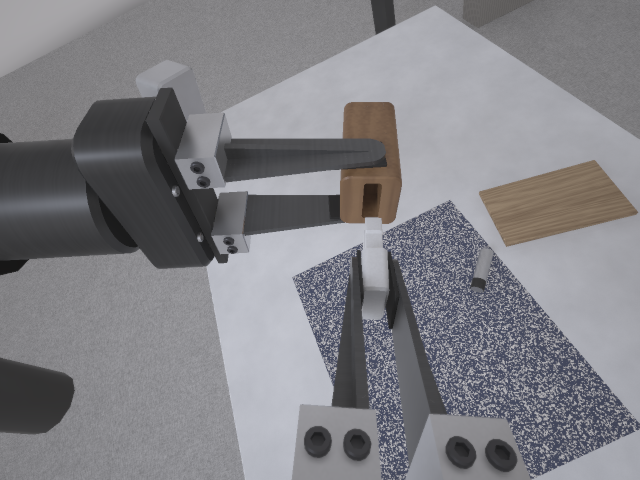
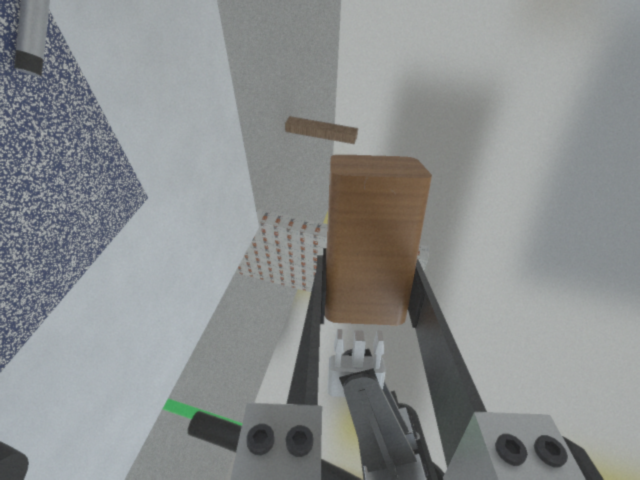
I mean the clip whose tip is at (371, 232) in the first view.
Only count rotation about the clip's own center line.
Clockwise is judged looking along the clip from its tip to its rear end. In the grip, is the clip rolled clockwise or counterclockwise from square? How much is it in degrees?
3 degrees clockwise
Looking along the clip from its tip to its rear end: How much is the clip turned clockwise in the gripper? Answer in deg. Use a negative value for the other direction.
3
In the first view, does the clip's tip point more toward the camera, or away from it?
Away
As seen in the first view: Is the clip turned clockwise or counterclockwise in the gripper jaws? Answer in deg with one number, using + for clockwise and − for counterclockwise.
-3
